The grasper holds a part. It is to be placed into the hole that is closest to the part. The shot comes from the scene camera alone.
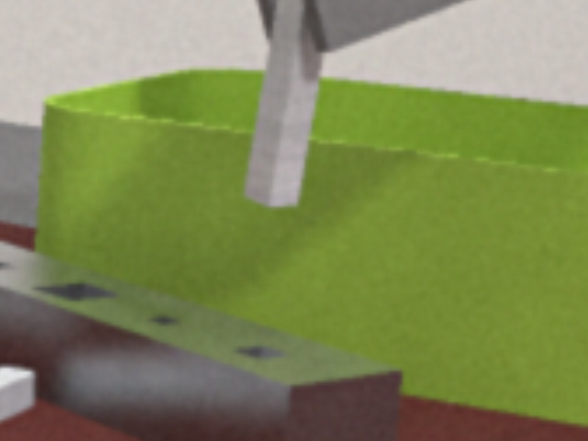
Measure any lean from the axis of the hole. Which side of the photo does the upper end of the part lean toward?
The right.
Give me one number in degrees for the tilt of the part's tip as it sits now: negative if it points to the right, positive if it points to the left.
+5°
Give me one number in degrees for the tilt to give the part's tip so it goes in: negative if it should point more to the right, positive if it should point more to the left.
-5°
